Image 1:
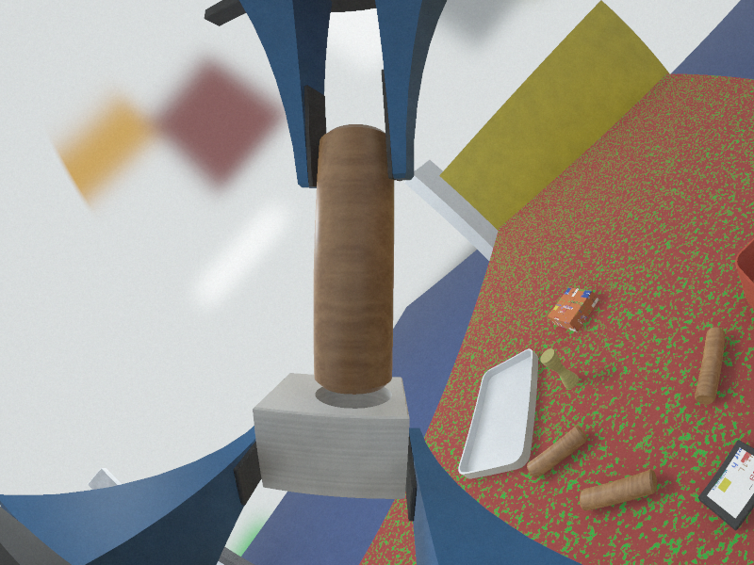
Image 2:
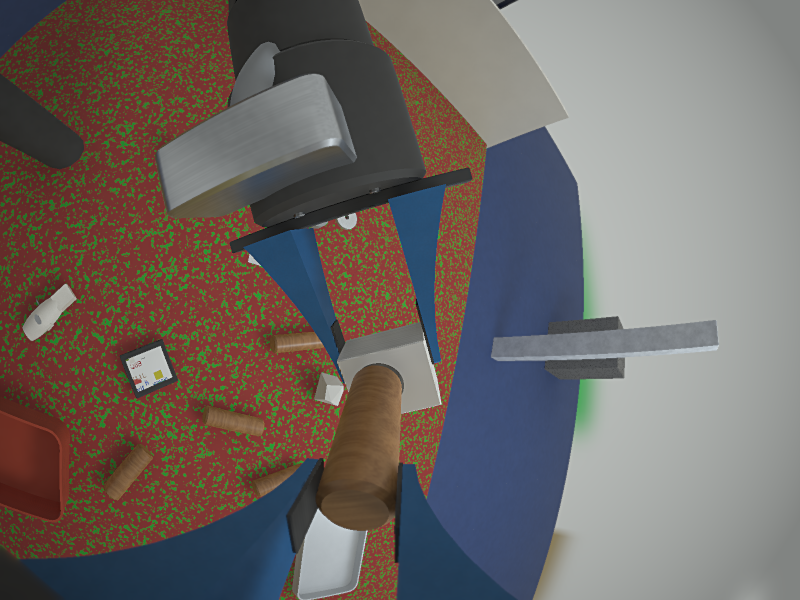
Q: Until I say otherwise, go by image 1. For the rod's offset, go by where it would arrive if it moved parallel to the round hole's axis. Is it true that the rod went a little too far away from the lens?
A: No
